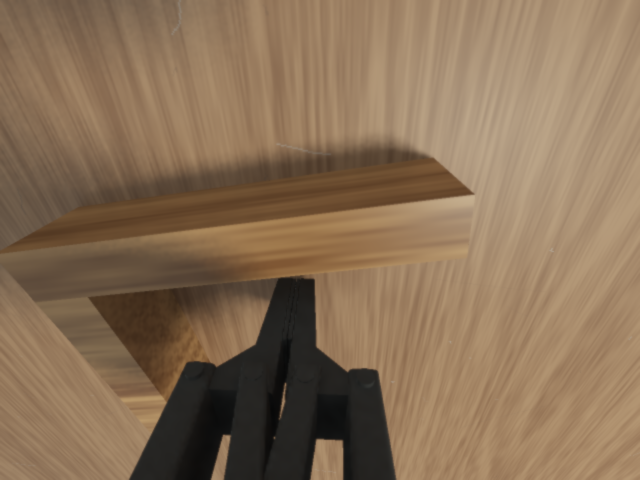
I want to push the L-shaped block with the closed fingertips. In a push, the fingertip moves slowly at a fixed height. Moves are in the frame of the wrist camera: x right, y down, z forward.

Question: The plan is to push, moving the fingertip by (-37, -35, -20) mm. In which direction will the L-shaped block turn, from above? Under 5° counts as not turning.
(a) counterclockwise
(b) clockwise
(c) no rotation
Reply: a

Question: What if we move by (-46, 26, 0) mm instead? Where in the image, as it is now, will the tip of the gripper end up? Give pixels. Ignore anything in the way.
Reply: (180, 365)
